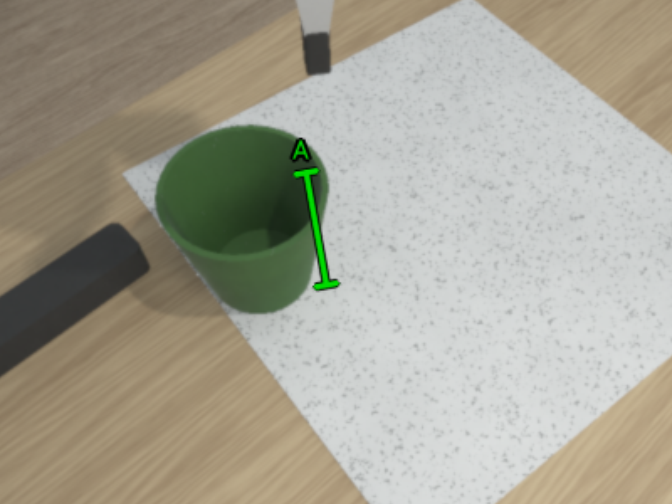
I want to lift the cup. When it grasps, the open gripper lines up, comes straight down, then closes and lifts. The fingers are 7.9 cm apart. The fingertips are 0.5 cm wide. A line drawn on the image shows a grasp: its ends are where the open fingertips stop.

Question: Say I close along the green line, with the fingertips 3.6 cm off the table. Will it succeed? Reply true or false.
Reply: false
